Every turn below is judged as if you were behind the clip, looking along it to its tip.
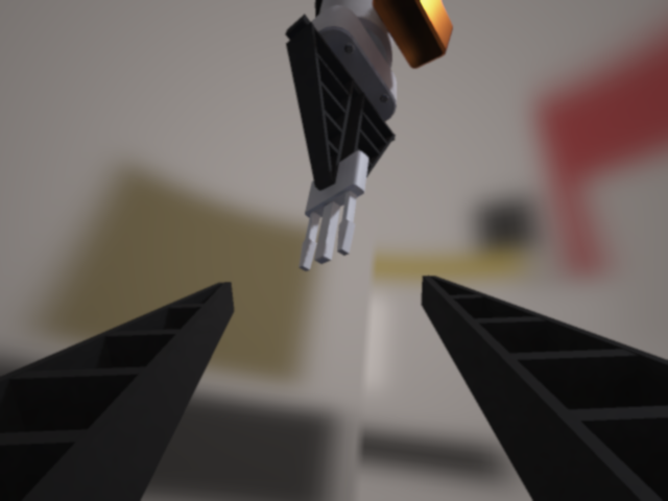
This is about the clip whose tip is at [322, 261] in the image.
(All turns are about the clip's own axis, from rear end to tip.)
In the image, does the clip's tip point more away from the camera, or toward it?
toward

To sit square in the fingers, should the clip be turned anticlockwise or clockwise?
anticlockwise
